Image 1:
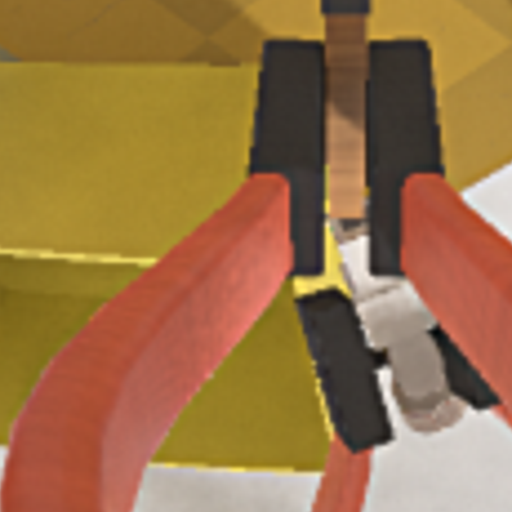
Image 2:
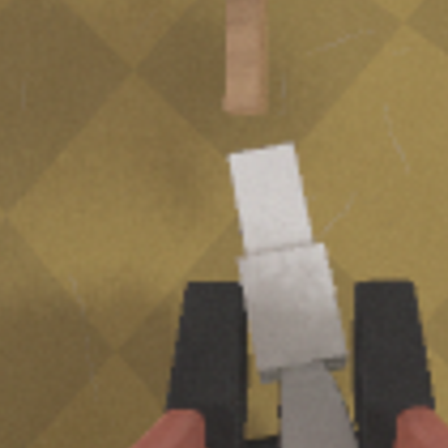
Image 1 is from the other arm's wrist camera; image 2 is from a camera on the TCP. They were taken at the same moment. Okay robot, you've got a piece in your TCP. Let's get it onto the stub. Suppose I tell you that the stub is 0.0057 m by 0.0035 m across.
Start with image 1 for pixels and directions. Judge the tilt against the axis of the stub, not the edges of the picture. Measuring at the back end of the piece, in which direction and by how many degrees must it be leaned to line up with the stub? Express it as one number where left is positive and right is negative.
+13°
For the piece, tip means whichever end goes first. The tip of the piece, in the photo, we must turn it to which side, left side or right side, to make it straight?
right
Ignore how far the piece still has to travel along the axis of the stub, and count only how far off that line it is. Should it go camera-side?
Yes.
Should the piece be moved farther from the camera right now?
No
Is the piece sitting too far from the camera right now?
Yes
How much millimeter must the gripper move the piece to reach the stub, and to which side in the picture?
1.9 mm to the left
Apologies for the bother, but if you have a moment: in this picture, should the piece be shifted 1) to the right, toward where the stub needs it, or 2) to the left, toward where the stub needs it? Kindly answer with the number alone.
2
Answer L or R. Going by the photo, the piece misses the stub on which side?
R
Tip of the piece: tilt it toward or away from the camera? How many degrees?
Toward, 6°
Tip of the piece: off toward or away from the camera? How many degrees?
Away, 6°
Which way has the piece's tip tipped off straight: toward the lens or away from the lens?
Away from the lens, by 6°.
